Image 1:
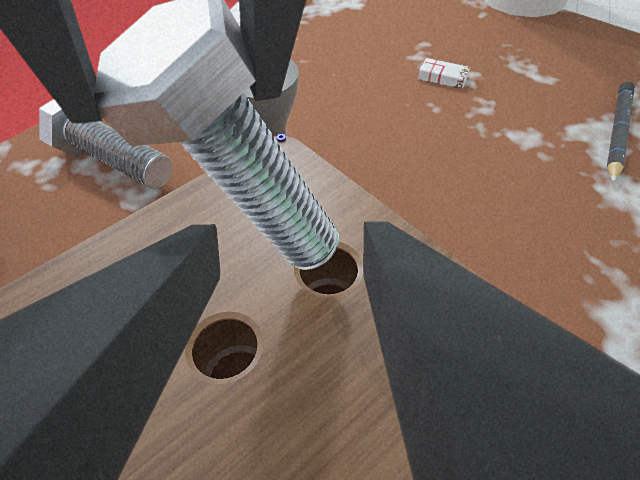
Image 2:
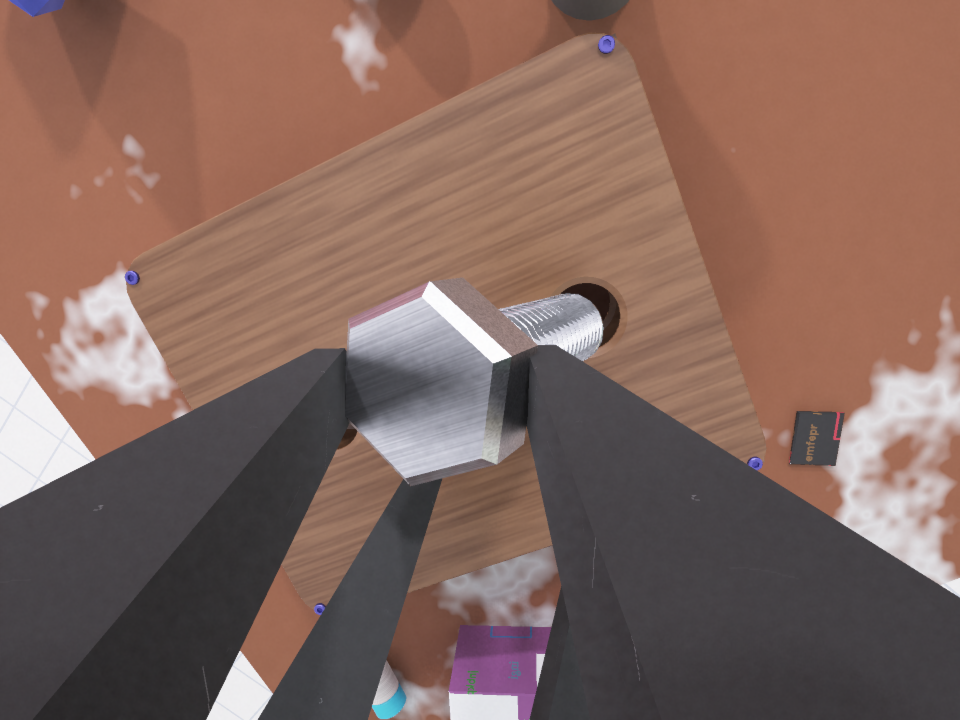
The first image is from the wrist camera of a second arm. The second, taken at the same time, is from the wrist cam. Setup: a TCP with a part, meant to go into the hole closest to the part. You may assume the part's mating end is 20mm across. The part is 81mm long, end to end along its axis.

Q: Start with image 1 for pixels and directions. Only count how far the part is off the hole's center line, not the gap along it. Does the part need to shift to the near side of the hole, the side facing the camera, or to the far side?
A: far
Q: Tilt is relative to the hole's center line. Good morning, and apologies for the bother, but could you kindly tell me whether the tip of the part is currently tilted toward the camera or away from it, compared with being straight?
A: Away
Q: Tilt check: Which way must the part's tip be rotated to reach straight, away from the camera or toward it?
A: The tip must be rotated 2.7° toward the camera.
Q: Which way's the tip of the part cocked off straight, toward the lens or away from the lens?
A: Away
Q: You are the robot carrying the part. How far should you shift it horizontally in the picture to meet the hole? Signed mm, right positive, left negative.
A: +5.3 mm
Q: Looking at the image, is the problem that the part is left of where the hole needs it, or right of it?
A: It's left of it.
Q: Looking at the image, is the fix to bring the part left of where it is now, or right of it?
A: The fix is to bring it right.
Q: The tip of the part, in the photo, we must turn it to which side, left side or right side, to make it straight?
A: left
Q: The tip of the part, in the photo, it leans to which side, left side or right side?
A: right
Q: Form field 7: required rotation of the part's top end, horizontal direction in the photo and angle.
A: Right, 21.8°
